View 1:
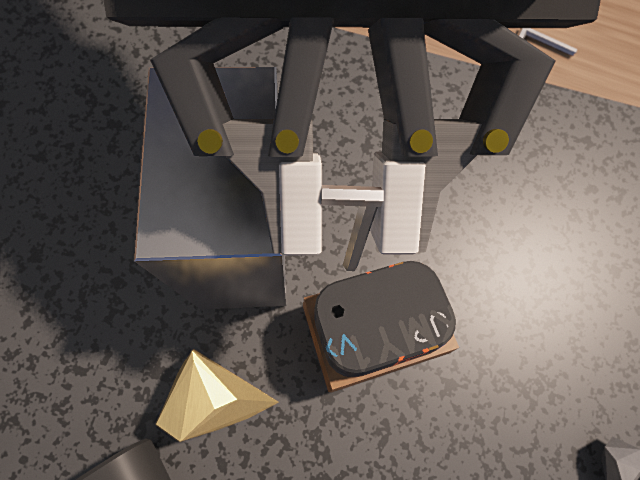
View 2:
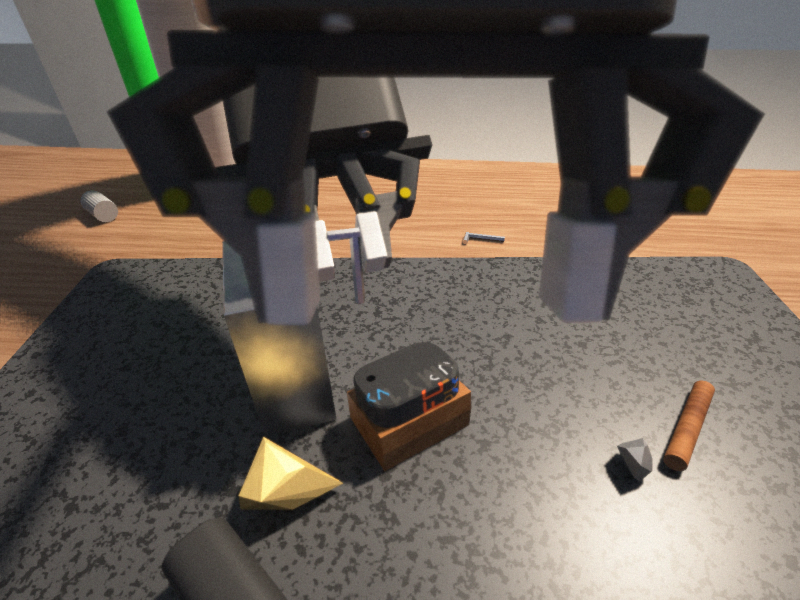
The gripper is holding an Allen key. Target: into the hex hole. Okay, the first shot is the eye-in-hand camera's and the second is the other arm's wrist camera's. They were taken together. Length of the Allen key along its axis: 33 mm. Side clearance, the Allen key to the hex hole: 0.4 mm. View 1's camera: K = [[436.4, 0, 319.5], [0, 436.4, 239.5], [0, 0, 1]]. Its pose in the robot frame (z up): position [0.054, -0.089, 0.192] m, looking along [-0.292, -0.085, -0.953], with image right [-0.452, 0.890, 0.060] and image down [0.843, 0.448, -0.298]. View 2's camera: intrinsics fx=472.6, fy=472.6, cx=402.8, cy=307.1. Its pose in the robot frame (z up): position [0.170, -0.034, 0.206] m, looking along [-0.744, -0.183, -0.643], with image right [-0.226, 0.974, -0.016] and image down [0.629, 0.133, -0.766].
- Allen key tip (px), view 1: [350, 265]
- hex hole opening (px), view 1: [337, 311]
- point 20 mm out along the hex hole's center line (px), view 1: [341, 294]
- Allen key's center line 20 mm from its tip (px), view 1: [362, 224]
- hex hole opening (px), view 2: [370, 378]
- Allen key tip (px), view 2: [360, 302]
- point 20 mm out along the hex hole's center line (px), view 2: [365, 345]
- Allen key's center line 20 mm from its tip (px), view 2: [356, 258]
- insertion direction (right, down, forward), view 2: [0.08, 0.83, 0.55]
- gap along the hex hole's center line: 42.6 mm
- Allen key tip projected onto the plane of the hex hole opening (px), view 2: [372, 376]
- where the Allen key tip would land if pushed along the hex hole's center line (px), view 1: [340, 308]
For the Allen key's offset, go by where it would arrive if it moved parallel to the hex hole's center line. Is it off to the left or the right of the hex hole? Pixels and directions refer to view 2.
right
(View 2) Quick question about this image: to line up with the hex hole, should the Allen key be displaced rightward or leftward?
It should be displaced leftward.
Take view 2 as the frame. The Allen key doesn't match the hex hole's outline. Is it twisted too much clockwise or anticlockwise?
clockwise
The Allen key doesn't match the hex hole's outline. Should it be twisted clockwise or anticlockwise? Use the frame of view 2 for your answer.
anticlockwise
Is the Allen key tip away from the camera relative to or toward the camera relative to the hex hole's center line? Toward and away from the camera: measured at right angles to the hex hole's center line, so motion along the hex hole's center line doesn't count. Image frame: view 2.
away
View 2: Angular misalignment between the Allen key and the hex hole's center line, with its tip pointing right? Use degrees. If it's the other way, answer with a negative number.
-3
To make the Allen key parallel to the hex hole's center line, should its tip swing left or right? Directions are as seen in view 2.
right
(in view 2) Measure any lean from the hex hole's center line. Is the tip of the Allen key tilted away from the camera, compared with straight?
No
